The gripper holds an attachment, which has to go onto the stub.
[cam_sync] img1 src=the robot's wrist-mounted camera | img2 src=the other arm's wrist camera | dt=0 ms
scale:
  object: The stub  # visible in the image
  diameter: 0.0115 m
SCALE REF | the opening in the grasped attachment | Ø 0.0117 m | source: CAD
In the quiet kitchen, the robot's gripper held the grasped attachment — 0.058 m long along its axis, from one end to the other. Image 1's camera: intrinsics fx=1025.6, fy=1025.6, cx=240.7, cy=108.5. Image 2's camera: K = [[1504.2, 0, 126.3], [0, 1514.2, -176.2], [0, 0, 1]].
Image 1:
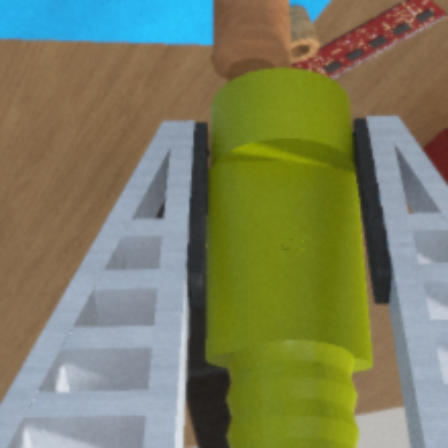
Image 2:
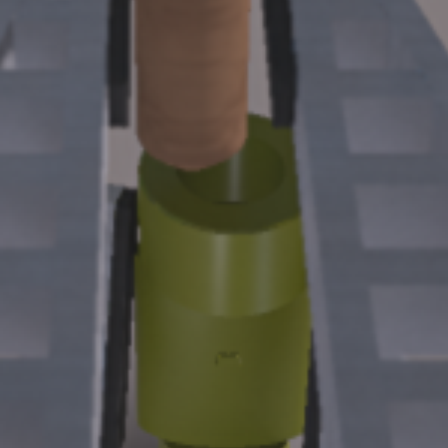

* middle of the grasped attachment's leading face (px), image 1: [280, 106]
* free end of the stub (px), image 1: [252, 73]
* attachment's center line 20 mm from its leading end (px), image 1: [285, 232]
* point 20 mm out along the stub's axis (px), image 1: [255, 196]
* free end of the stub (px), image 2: [191, 145]
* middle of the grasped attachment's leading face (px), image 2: [230, 167]
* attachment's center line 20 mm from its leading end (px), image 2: [227, 307]
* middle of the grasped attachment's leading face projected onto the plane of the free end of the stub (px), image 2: [231, 136]
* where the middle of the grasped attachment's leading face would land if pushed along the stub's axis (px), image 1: [279, 82]
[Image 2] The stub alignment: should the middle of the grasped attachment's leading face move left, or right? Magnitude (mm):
4.2 mm left
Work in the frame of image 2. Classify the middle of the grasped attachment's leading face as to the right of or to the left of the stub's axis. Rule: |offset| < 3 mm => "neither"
right
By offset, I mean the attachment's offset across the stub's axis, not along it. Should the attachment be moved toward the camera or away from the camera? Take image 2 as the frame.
toward the camera
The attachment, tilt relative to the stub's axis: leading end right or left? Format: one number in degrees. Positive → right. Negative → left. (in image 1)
0
